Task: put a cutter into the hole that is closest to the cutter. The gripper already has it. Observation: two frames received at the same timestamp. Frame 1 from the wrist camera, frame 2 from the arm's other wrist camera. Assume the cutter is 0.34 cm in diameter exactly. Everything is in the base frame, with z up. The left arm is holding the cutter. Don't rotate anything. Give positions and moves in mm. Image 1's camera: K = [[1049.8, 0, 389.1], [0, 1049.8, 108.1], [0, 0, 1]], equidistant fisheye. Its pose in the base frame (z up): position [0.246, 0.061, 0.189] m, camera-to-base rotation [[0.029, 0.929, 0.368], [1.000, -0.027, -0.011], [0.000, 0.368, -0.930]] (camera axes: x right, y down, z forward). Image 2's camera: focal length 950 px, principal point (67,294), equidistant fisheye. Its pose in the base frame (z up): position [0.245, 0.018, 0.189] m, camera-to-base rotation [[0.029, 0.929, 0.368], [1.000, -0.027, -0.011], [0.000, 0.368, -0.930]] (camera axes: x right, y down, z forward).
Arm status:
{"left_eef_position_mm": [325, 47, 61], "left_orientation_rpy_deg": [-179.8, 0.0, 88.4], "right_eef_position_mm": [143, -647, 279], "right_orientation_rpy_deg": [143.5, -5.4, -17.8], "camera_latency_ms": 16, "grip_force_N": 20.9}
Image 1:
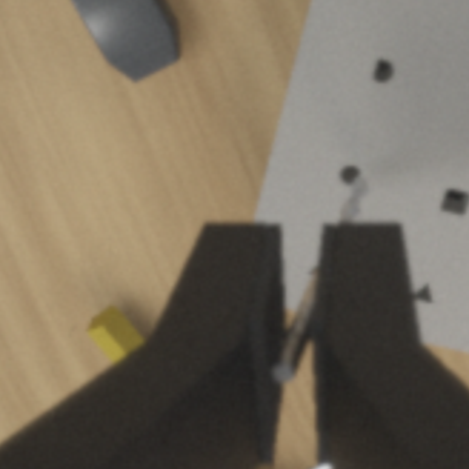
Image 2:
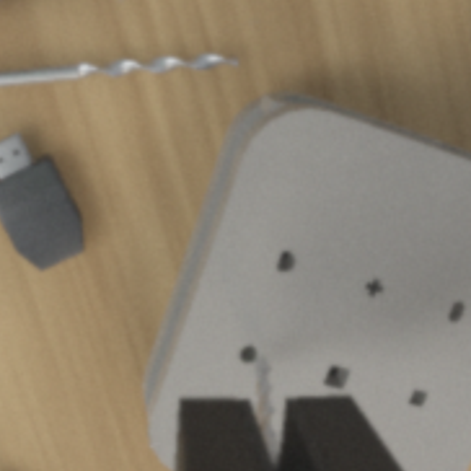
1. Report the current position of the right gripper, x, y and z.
[143, -647, 279]
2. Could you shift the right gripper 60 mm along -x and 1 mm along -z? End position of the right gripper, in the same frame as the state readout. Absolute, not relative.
[83, -647, 278]
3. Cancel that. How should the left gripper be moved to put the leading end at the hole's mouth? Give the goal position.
[325, 45, 58]
